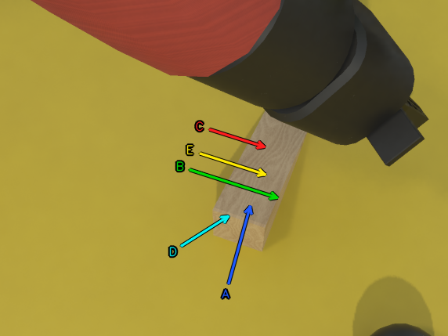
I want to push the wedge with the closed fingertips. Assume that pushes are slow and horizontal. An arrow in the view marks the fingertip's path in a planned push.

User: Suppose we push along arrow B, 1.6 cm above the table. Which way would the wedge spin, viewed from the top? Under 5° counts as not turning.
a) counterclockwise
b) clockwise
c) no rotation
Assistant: a
